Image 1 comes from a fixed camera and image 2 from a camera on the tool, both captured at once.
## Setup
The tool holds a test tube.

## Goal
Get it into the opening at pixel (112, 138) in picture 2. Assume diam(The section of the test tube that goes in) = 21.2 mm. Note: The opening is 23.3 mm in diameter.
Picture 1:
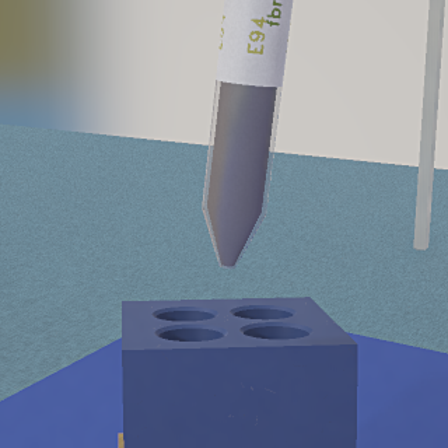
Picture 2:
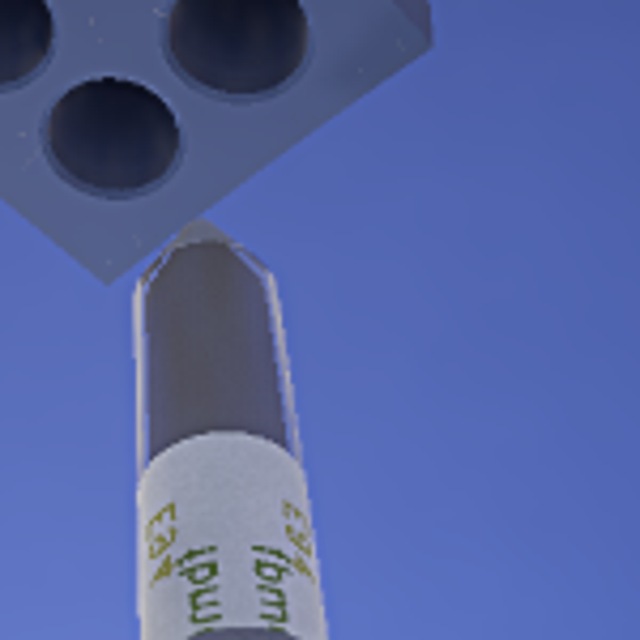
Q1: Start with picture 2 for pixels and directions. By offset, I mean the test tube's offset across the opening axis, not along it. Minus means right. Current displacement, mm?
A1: -18.1 mm
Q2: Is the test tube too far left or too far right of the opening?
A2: right
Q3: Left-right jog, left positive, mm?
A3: 18.1 mm
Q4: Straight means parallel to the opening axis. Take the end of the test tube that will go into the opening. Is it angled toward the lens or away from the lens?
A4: Away from the lens
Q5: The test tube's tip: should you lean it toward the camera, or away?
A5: toward
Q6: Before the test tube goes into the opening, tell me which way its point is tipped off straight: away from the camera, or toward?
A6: Away
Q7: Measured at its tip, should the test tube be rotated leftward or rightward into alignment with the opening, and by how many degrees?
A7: Rightward, 8°
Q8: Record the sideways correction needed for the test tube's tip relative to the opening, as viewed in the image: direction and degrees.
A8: Right, 8°
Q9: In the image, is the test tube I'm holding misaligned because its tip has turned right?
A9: No
